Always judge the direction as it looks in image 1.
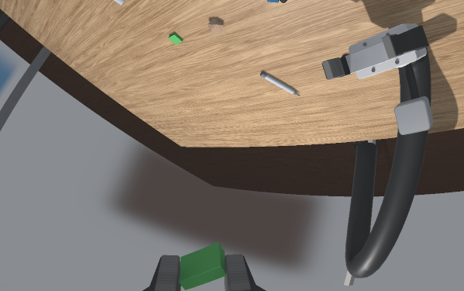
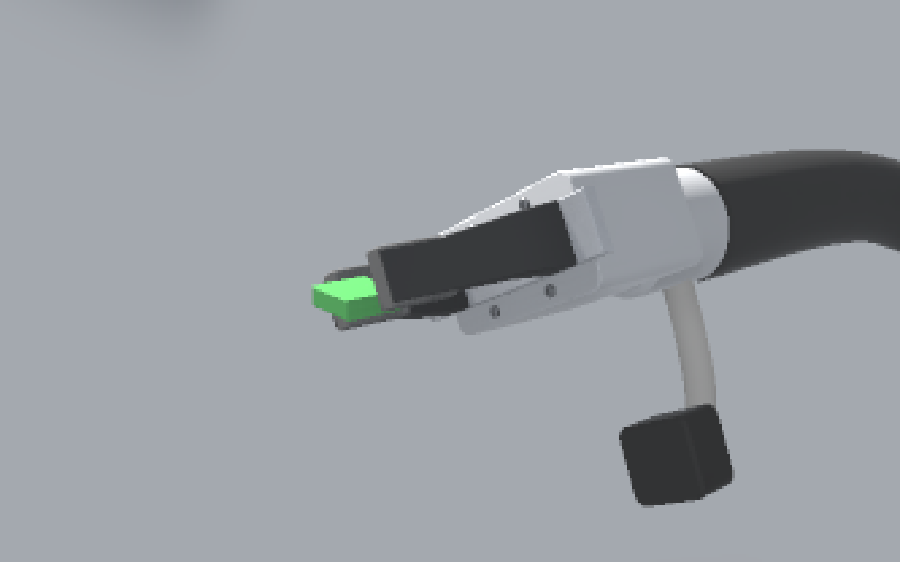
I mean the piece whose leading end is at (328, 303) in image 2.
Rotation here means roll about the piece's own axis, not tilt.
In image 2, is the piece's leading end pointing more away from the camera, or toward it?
toward
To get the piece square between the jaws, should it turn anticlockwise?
no
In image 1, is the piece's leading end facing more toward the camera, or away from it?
away
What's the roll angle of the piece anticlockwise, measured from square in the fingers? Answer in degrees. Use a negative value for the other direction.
27
